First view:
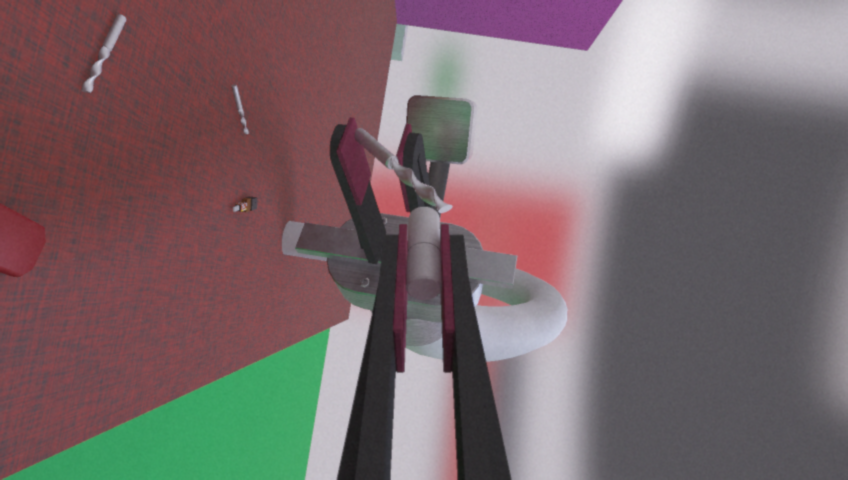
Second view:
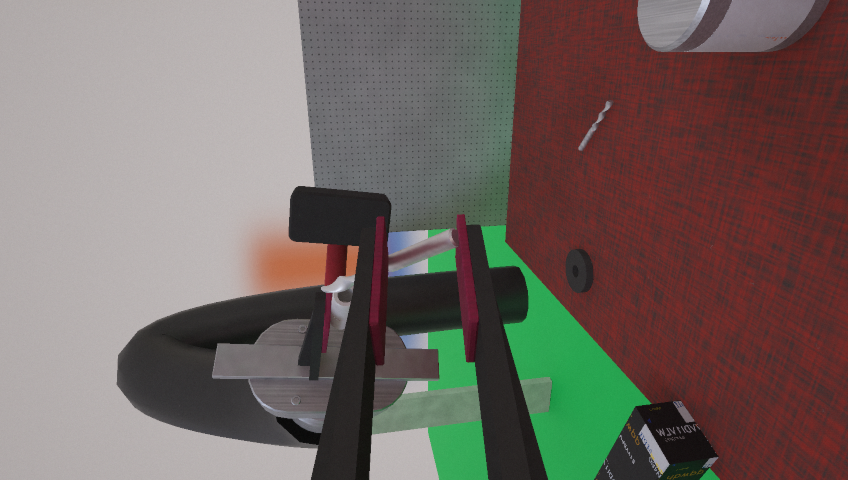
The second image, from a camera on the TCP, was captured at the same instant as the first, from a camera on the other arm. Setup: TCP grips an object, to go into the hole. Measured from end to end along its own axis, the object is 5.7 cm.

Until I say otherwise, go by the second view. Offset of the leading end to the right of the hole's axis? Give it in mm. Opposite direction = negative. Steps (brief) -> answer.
Leading end at x=327, y=289, hole at x=345, y=294
Gap along the axis ≈ 4.4 mm
Pushed straight in, it lands at x=326, y=294
Its miss has a component of 19.0 px to the left
Scale that way ≈ 2.95 px/mm
Offset = 19.0 / 2.95 = 6.4 mm
Answer: -6.4
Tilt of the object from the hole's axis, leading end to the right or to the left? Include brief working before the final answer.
Leading end at x=327, y=289
50 mm back along its center line: x=436, y=244
If it were straight, that would be at x=334, y=216
The difference has a component of 107.7 px to the right
At about 3.94 px/mm, that's 107.7 / 3.94 = 27.3 mm
Its rear end leans asin(27.3 / 50) = 33° that way, so its leading end points to the left
Answer: left
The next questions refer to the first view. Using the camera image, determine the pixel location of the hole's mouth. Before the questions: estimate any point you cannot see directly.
x=424, y=218
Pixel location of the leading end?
x=445, y=208
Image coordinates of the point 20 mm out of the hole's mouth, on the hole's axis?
x=424, y=178
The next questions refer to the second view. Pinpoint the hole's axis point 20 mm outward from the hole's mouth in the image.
x=350, y=272
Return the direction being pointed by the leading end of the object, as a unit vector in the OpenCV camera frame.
[-0.72, 0.31, 0.63]
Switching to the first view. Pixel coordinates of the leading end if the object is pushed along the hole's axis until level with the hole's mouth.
x=446, y=218
